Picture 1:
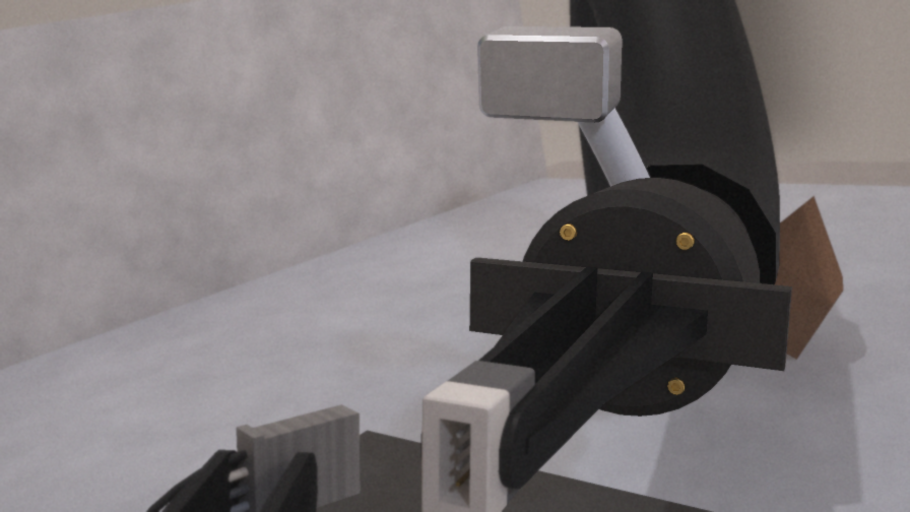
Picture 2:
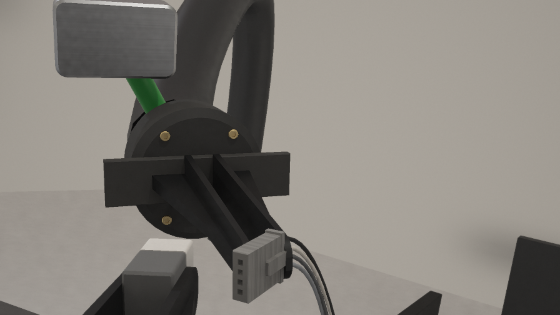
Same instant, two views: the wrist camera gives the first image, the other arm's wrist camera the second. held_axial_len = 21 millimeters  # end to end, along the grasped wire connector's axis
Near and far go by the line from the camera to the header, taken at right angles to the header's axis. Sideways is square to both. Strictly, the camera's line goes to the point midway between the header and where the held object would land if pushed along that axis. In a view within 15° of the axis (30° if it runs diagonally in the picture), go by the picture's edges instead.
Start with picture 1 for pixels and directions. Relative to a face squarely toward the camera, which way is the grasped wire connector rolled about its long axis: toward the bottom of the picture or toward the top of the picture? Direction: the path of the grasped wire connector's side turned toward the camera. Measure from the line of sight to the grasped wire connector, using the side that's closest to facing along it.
Down
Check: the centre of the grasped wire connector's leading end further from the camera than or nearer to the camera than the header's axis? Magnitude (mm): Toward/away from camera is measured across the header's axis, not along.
Further, 14.2 mm
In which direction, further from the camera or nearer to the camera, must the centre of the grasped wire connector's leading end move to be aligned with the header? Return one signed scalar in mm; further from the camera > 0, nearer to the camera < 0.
-14.2
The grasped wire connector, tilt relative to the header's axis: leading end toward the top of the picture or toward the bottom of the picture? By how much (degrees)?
Down, 17 degrees
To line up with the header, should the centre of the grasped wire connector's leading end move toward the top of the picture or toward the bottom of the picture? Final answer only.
Down
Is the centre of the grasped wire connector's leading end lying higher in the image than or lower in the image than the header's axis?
Higher
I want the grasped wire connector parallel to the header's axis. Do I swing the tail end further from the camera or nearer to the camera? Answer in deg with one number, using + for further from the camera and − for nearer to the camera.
-20
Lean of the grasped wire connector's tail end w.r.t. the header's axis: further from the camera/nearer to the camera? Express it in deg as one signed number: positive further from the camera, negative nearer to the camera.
20
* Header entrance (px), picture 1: (454, 463)
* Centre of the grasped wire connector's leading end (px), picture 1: (352, 448)
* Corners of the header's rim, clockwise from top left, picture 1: (439, 418), (470, 423), (469, 508), (438, 501)
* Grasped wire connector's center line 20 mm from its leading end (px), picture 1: (250, 478)
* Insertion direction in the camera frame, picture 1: [0.40, -0.17, 0.90]
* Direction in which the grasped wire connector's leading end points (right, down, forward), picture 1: [0.76, -0.12, 0.63]
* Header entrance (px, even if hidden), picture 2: (171, 275)
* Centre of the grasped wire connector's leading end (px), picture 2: (240, 277)
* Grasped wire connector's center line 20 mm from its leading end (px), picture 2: (274, 255)
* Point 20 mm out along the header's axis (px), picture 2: (186, 250)
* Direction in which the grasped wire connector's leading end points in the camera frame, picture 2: [-0.48, 0.16, -0.86]
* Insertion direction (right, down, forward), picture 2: [-0.05, 0.20, -0.98]
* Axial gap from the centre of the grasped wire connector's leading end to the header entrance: 1.3 mm
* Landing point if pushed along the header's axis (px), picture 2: (239, 279)
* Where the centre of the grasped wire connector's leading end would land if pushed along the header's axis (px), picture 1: (355, 445)
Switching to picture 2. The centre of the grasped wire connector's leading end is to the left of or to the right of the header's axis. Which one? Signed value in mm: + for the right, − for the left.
18.0
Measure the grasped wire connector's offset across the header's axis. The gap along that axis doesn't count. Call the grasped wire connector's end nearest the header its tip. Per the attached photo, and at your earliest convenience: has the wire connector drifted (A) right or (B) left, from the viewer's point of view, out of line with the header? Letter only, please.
A
